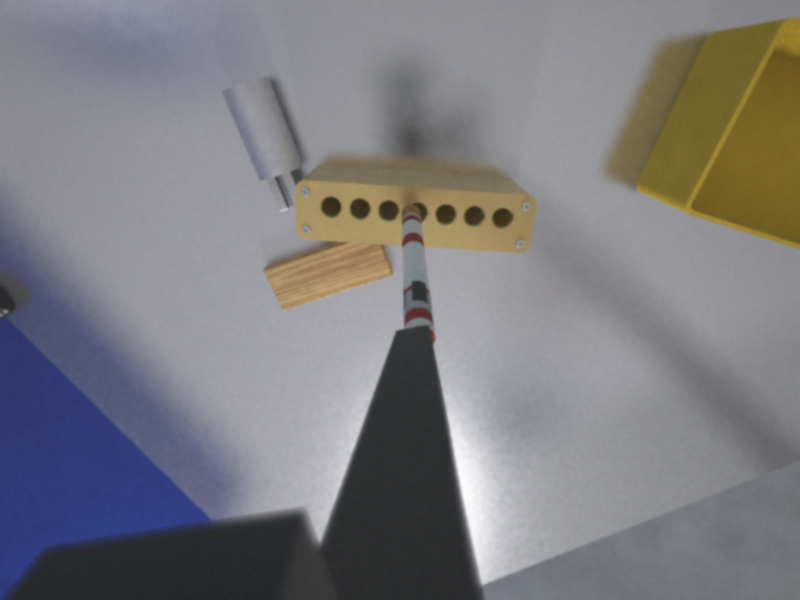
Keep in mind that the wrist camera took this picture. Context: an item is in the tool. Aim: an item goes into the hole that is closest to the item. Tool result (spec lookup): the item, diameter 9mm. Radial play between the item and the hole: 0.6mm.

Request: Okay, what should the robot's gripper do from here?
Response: Tilt the item's back end 5.1° up in the image, pivoting on its leading end. Move the item 3.5 mm right and 2.5 mm down in the image. Then slide it straight in.
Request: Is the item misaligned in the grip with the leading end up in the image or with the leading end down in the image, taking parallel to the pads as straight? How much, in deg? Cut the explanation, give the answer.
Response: 7.3° up
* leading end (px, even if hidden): (410, 212)
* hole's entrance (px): (417, 212)
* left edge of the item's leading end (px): (403, 212)
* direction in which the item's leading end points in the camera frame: [-0.02, -0.47, 0.88]
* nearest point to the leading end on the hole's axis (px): (417, 217)
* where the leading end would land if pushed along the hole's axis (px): (410, 207)
